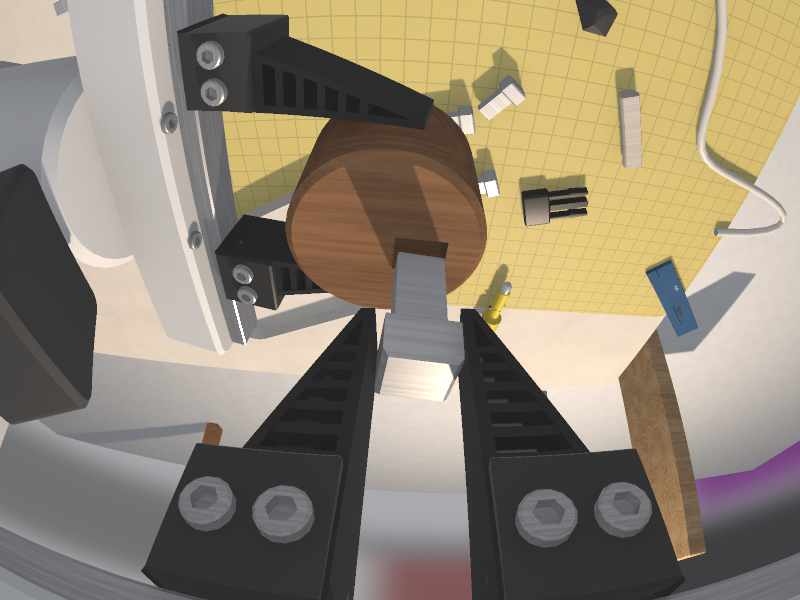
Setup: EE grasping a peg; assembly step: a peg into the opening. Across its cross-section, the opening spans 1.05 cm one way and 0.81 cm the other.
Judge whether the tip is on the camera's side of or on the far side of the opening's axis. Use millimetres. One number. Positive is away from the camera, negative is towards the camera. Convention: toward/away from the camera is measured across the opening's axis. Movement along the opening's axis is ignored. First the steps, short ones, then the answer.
Tip at (418,266), opening at (419,255)
Gap along the axis ≈ 0.7 mm
Pushed straight in, it lands at (418,264)
Its miss has a component of 8.4 px away from the camera
Scale that way ≈ 3.75 px/mm
Offset = 8.4 / 3.75 = 2.2 mm
Answer: +2.2

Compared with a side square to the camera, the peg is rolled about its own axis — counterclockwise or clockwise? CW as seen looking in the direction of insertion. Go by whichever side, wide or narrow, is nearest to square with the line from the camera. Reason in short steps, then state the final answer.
Across its tip, its midline runs from (395,263) to (440,269)
Square to the camera, that would run from (395,266) to (441,266)
So it's rolled about 11° clockwise
Answer: Clockwise

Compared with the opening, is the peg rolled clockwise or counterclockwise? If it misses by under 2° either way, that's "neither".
Clockwise

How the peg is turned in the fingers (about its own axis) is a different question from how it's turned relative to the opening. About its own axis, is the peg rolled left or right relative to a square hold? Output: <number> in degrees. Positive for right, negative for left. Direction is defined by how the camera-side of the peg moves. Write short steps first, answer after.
Across its tip, its midline runs from (395,263) to (440,269)
Square in the fingers, that would run from (395,266) to (441,266)
So it's rolled about 11° right
Answer: +11

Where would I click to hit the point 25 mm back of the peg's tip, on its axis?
(417,368)

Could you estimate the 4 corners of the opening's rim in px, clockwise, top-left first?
(395,237), (448,242), (442,273), (391,268)

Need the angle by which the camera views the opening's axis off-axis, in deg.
40°

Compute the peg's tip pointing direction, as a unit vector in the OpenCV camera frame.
[0.03, -0.72, 0.69]

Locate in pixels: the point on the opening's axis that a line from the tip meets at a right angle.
(419,258)

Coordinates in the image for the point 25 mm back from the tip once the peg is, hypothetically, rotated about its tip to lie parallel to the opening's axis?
(417,368)
